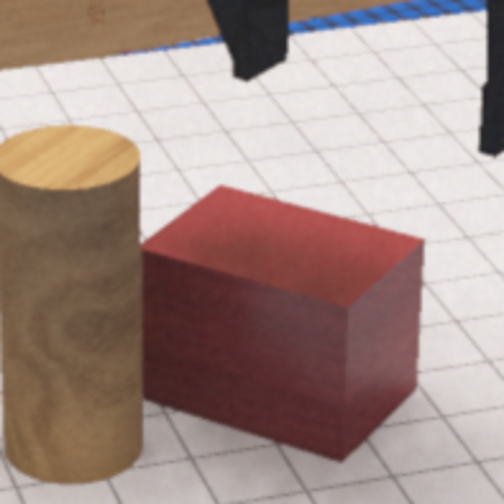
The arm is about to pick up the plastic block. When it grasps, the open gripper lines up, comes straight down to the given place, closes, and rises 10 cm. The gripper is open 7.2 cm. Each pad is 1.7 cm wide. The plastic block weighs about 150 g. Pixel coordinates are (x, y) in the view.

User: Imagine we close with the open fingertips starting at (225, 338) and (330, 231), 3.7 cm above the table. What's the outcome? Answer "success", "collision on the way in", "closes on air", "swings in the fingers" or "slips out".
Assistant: success
